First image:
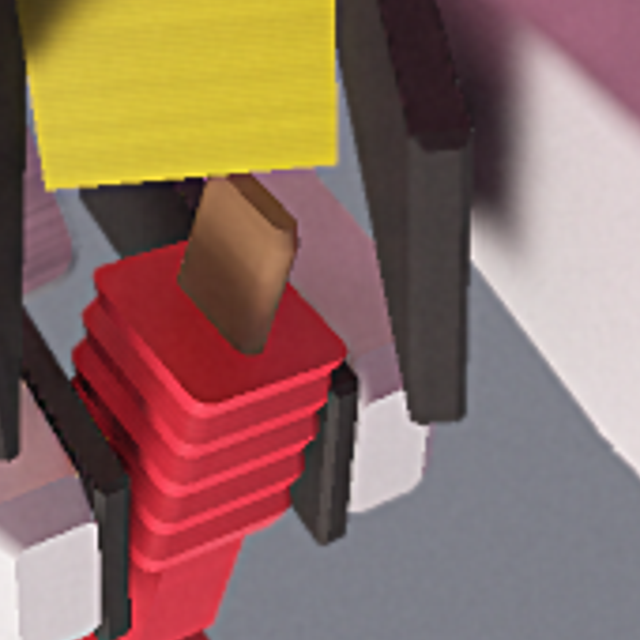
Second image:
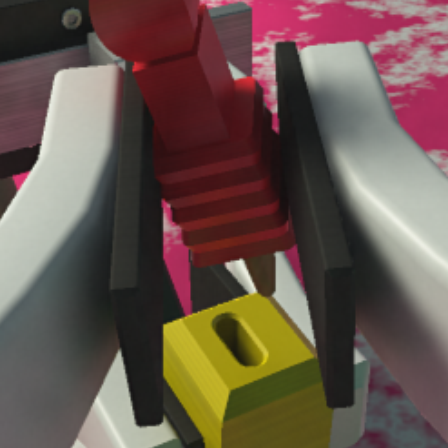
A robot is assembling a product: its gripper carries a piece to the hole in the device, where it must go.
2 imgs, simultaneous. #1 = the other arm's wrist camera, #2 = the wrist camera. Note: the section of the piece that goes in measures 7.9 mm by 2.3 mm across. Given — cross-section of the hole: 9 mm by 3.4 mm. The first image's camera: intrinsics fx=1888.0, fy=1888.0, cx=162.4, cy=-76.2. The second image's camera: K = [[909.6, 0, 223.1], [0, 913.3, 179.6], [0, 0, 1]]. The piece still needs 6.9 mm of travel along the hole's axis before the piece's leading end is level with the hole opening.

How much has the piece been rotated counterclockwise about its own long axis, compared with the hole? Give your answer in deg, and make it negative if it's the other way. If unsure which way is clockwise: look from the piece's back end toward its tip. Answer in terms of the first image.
-31
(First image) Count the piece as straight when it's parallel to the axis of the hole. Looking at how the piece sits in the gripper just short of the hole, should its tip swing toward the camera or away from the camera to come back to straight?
Its tip should swing 7° toward the camera.
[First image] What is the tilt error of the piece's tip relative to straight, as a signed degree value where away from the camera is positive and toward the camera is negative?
+7°
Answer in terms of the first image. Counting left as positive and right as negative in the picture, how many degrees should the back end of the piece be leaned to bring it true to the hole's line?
-17°
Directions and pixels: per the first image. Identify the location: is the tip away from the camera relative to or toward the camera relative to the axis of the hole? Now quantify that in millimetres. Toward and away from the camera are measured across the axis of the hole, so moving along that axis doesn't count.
1.5 mm toward
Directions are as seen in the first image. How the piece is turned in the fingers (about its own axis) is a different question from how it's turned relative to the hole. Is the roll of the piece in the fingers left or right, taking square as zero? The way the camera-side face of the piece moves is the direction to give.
right
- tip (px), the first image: (257, 195)
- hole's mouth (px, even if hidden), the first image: (169, 100)
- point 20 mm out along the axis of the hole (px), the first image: (190, 325)
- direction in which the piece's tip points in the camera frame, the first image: [0.23, -0.84, -0.49]
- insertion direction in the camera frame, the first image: [-0.07, -0.79, -0.61]
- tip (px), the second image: (268, 277)
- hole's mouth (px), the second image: (239, 339)
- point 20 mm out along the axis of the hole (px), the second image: (242, 209)
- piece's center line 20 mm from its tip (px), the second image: (216, 150)
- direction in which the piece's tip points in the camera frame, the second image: [0.31, 0.75, 0.58]
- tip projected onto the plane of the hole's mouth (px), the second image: (266, 318)
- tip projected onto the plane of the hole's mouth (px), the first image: (252, 111)
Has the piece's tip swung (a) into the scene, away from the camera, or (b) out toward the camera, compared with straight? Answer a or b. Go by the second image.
a
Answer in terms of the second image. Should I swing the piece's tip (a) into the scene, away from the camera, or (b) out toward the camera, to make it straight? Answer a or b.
b
